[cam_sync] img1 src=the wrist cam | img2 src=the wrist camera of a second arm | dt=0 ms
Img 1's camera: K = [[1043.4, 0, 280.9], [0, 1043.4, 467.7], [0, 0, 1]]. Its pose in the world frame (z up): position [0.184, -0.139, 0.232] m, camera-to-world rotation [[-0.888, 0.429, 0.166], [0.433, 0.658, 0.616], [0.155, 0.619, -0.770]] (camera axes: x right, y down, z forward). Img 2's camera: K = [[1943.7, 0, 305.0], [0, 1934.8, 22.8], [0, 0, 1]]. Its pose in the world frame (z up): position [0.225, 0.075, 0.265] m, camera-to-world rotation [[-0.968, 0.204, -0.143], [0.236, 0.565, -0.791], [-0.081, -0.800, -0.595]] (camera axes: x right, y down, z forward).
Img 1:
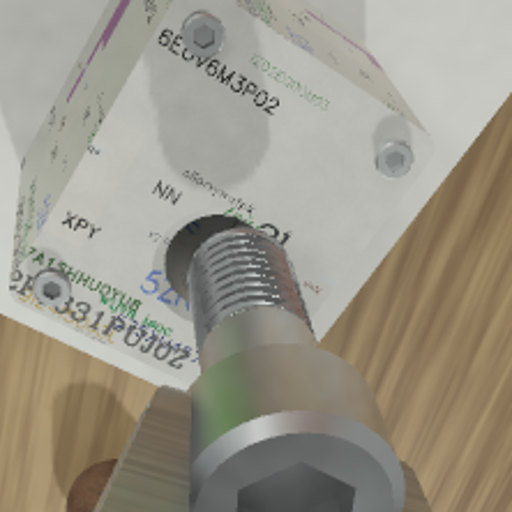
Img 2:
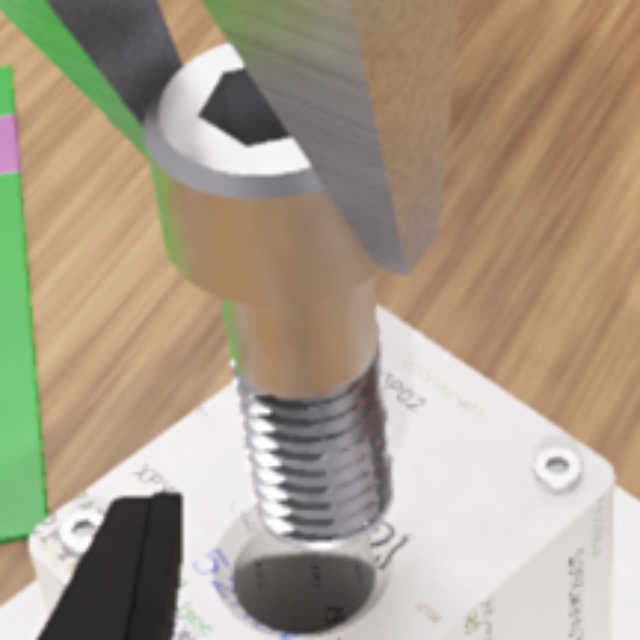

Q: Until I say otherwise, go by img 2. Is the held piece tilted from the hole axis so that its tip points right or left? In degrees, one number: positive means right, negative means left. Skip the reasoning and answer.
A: 1

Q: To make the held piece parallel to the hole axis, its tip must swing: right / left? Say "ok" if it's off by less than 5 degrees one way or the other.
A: ok

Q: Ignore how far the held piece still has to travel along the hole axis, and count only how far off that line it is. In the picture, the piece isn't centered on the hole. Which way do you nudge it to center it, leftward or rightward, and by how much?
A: Leftward, 3.4 mm

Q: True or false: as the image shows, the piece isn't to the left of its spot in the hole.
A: True

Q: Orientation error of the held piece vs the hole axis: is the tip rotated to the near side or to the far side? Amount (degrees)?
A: 2 degrees to the near side

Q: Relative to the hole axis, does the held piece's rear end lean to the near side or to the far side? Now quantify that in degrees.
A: 2 degrees to the far side

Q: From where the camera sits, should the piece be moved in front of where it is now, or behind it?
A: in front

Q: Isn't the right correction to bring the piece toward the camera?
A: Yes

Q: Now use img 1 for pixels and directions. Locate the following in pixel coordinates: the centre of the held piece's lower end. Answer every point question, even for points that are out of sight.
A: (240, 274)

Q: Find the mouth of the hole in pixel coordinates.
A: (218, 269)

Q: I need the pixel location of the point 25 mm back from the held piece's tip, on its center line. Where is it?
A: (259, 362)

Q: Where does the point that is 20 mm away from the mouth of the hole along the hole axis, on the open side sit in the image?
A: (233, 336)

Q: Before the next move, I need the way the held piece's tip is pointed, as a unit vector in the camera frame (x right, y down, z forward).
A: [-0.13, -0.60, 0.79]

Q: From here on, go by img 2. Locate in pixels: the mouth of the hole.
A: (302, 562)

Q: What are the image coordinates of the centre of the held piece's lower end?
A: (325, 498)

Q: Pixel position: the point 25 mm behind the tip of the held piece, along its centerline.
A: (303, 336)

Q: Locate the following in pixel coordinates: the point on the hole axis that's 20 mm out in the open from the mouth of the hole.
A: (287, 443)

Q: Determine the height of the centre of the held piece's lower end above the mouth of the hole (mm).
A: 7.8

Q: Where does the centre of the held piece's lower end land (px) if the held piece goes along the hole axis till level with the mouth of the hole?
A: (330, 543)

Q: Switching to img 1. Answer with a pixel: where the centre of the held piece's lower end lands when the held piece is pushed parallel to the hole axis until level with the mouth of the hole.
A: (233, 250)

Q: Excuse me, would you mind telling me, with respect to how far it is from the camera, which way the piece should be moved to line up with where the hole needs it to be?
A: Farther from the camera

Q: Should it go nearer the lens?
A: No
